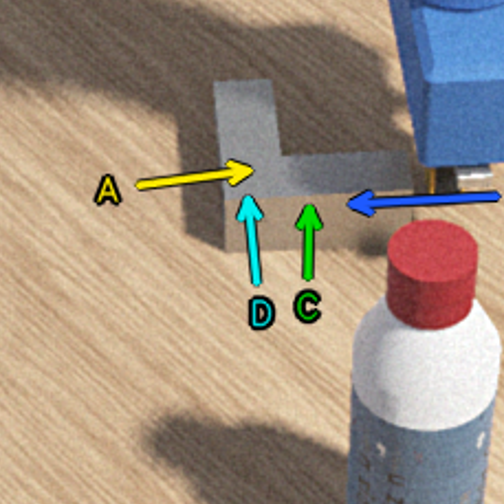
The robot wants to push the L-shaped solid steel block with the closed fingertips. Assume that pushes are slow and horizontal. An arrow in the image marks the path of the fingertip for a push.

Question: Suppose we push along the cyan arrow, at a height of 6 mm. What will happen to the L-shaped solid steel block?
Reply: It slides, and turns clockwise by about 30° (seen from above).
